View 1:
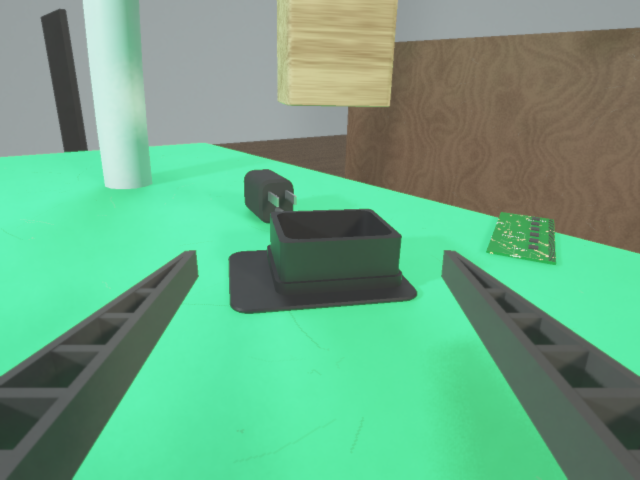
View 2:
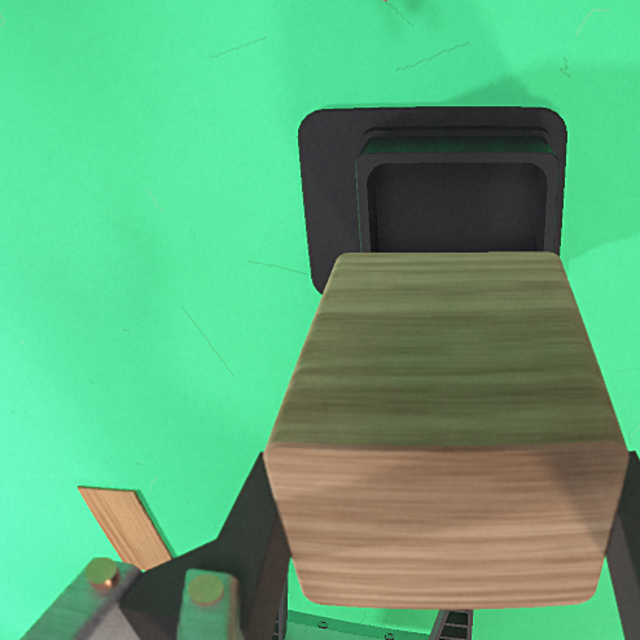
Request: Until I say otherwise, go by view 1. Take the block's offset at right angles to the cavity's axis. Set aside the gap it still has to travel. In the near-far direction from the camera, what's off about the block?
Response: It's too far from the camera.
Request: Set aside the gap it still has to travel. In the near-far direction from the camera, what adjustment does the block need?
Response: Move it nearer the camera.
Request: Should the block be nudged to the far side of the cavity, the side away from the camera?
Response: No
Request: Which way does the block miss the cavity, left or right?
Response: left
